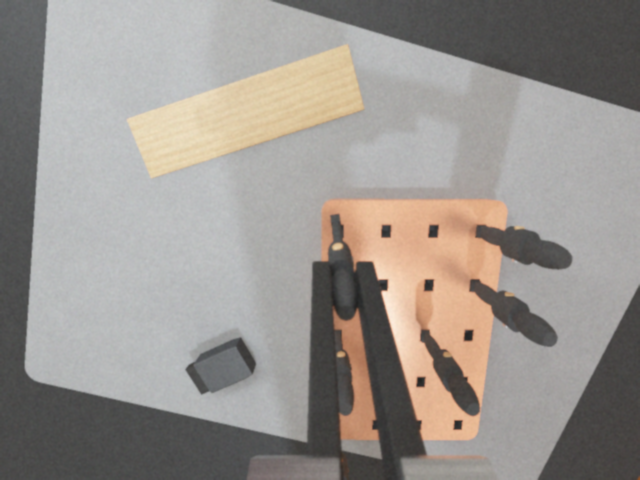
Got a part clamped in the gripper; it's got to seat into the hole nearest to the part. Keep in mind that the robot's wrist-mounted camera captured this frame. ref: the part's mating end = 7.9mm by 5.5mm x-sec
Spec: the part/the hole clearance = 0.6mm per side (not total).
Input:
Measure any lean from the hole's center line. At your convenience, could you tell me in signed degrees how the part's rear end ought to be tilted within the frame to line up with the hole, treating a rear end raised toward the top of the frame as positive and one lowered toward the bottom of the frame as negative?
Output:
+17°
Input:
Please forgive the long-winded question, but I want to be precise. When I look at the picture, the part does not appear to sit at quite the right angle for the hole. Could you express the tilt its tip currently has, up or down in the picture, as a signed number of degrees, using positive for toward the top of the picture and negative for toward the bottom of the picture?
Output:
+17°
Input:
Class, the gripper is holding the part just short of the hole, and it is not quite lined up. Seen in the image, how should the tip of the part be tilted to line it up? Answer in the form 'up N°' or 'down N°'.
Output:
down 17°
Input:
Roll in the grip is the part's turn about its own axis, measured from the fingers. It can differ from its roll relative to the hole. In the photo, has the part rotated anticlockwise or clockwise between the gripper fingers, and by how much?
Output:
It has rotated 11° anticlockwise between the fingers.
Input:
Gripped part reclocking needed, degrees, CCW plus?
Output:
-11°
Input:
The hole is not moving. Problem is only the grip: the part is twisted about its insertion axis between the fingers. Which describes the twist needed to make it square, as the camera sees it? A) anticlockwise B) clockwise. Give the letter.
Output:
B
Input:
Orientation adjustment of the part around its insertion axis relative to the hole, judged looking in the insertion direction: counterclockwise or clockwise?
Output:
clockwise
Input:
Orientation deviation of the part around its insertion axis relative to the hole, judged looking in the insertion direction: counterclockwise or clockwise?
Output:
counterclockwise
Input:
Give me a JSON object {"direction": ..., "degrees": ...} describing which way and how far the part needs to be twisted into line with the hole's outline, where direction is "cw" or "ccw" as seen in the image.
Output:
{"direction": "cw", "degrees": 11}
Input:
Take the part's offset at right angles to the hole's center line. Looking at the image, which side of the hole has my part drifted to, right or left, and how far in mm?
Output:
Left, 3.1 mm
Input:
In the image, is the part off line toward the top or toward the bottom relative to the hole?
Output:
Toward the top
